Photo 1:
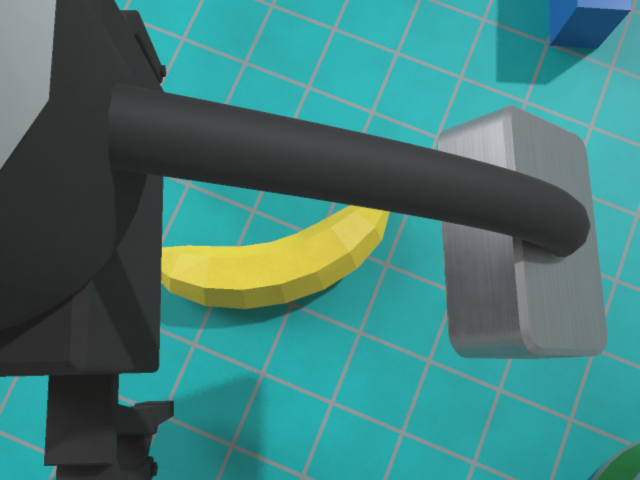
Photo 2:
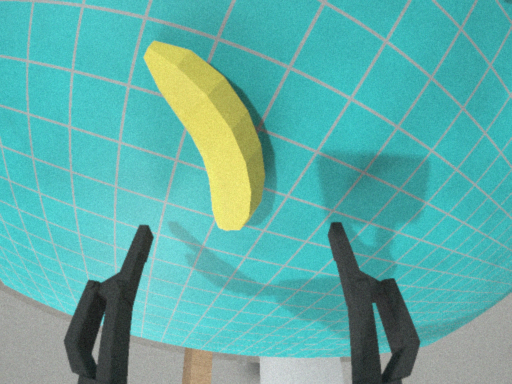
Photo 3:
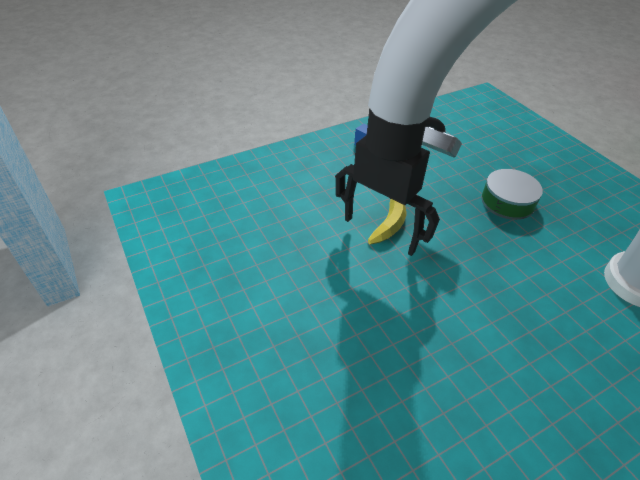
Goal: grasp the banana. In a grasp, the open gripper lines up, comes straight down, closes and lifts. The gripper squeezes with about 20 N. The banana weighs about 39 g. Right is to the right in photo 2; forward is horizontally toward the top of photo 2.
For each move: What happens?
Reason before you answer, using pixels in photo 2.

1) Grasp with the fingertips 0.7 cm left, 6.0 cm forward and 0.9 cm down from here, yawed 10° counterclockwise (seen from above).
Open fingertips: [120, 149] and [333, 107]
Their height above the table: 0.8 cm
Way in: clear.
The fingers overlap it by 1.6 cm from their tips.
Width at the pads: 2.9 cm
Once gripped, the pads press on it about 10° from head-on.
Weight: about 39 g
Center of mass: [221, 152], 1.4 cm horizontally from the middle of where it's gripped
The pads can hold that.
Answer: It's held firmly, and lifts cleanly.
